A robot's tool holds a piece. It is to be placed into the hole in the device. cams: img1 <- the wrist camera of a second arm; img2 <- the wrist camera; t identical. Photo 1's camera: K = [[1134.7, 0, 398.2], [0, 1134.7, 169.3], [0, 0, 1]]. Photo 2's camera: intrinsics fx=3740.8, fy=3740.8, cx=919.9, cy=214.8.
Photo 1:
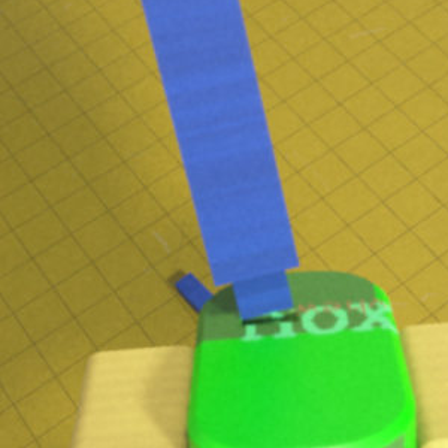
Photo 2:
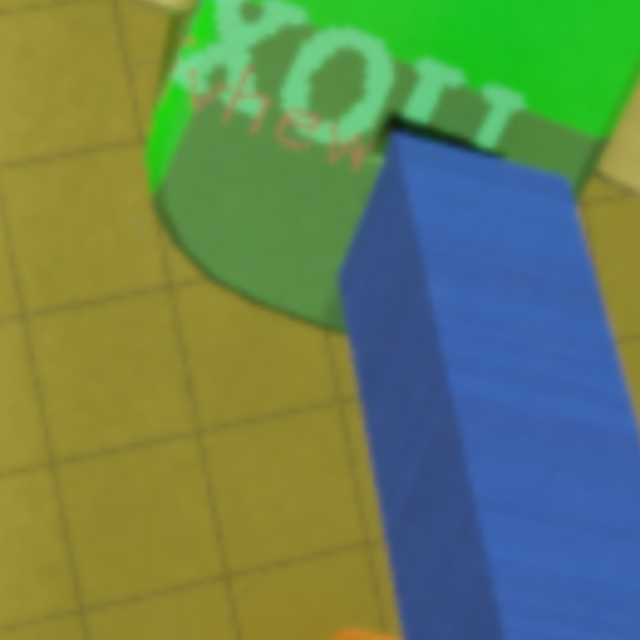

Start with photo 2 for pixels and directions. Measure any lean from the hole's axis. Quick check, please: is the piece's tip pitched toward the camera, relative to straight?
Yes

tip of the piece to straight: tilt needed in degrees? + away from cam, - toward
+3.9°

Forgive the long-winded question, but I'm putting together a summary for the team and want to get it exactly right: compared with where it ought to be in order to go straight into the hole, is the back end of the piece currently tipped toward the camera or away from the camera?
Away

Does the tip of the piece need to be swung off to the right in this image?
Yes.
